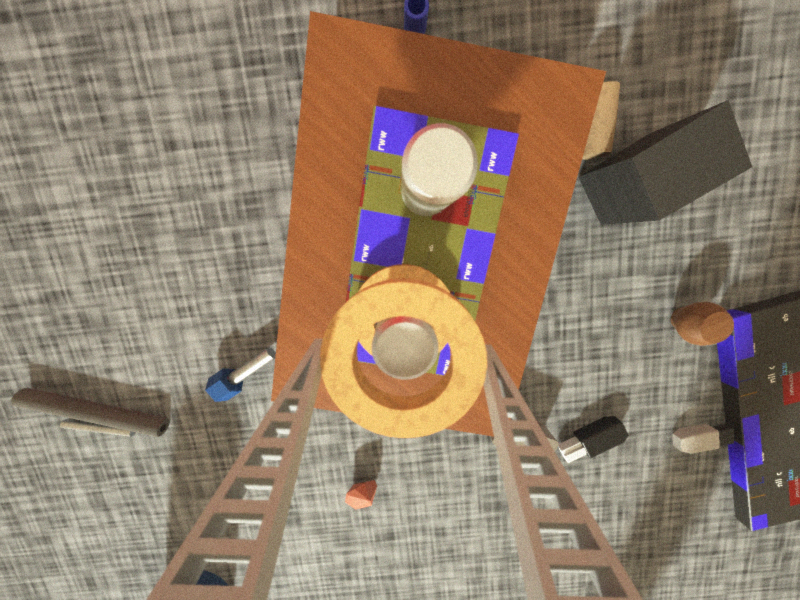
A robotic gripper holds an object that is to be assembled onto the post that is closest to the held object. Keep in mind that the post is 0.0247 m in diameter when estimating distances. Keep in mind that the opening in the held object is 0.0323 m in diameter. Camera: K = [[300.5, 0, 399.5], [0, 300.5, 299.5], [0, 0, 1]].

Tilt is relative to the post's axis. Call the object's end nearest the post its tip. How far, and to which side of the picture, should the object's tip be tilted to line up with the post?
3° to the left
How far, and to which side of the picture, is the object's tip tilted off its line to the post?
3° to the right
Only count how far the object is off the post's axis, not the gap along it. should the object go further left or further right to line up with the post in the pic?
further right
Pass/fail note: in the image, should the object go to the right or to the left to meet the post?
To the right
